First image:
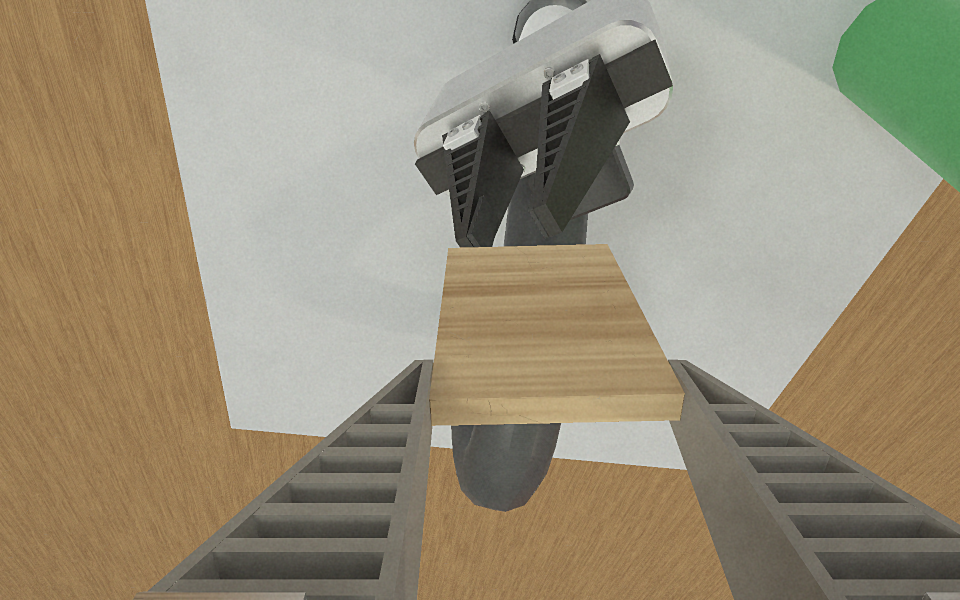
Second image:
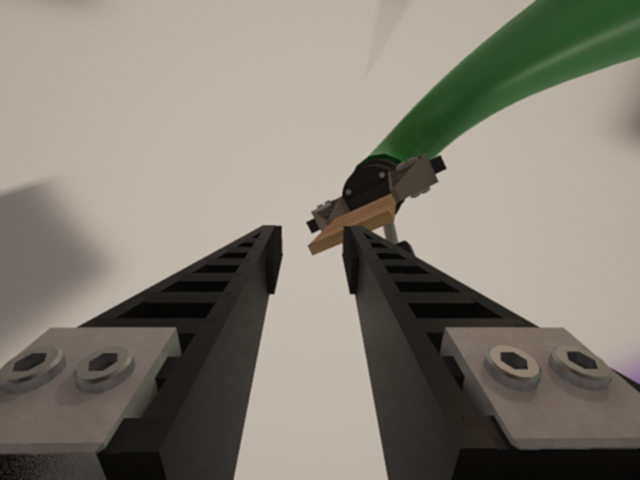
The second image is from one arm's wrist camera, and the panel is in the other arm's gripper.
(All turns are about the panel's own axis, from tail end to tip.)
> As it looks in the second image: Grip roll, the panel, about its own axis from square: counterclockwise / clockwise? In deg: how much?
clockwise, 2°
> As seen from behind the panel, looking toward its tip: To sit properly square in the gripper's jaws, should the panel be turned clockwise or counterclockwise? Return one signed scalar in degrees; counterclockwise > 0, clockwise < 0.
-2
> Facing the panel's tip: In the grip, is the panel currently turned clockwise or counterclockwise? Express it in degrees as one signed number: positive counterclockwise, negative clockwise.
-2
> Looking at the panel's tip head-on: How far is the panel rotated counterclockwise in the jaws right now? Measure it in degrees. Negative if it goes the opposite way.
-2
